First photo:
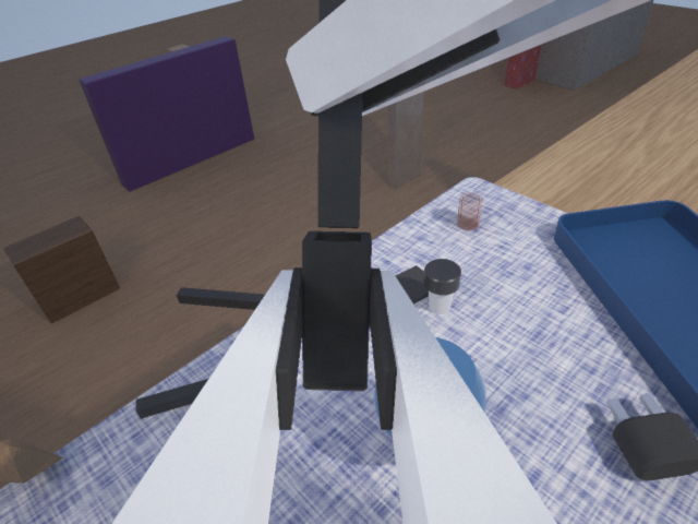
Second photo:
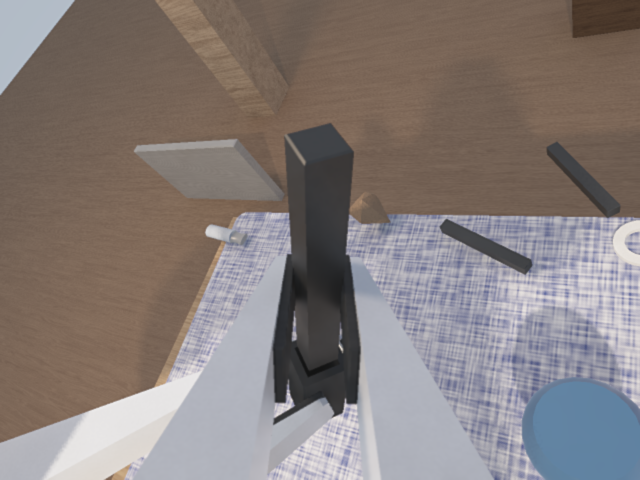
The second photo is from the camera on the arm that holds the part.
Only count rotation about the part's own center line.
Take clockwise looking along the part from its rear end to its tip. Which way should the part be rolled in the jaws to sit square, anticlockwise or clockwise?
Clockwise
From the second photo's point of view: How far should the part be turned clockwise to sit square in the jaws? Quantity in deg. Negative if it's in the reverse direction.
25
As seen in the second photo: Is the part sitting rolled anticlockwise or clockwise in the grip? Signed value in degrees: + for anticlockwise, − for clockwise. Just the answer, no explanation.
25
